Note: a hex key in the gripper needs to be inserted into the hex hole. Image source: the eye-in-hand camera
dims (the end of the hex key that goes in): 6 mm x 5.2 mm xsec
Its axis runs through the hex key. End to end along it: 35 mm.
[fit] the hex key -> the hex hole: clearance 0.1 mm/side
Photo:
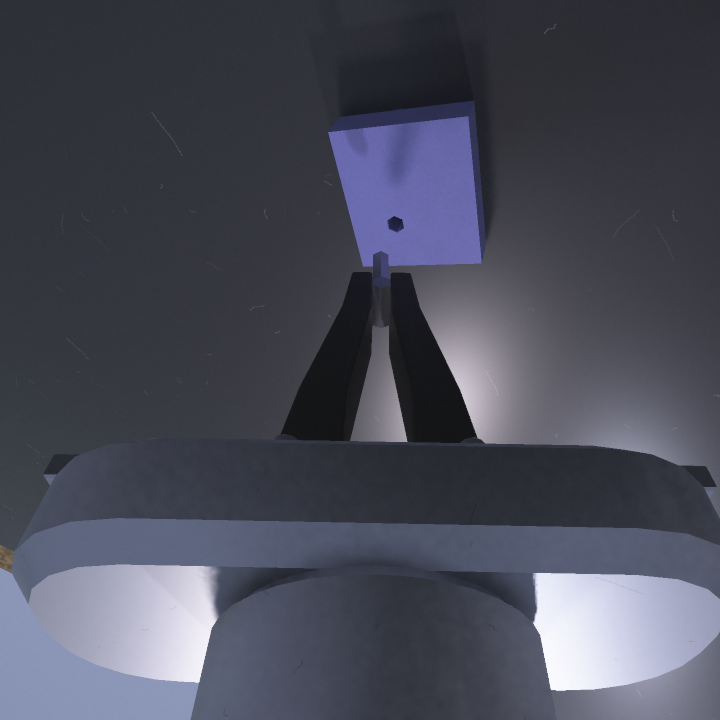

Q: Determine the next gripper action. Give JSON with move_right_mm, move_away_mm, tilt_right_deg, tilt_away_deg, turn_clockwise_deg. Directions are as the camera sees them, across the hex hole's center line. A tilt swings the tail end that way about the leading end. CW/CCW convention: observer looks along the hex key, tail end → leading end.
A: {"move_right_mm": -0.2, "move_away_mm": -4.2, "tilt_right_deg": -12, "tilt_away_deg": 9, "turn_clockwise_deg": -12}
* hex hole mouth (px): (395, 224)
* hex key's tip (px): (380, 258)
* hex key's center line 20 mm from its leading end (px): (380, 291)
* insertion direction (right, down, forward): [0.26, -0.70, 0.67]
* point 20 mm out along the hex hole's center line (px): (381, 255)
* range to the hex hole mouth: 20.5 cm
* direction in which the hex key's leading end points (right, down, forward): [0.01, -0.67, 0.74]
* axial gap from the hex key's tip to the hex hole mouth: 15.7 mm
